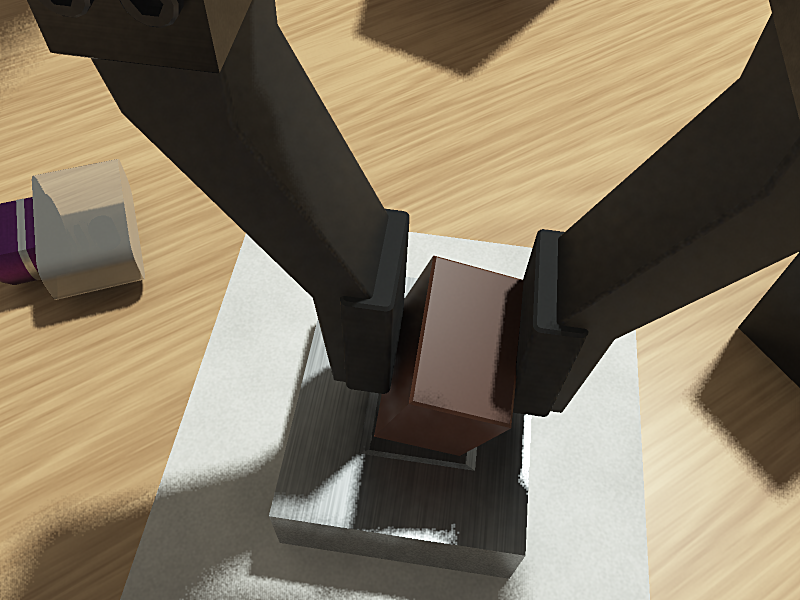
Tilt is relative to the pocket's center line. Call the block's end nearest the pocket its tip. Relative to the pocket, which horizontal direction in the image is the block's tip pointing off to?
Left
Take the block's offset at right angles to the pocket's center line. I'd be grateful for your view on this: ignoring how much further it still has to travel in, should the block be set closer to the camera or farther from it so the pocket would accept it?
farther
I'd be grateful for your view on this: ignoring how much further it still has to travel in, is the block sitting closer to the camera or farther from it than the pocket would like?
closer
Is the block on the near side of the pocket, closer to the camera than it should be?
Yes
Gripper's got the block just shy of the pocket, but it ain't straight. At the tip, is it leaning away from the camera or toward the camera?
Away
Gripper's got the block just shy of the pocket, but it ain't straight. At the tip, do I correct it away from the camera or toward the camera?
Toward
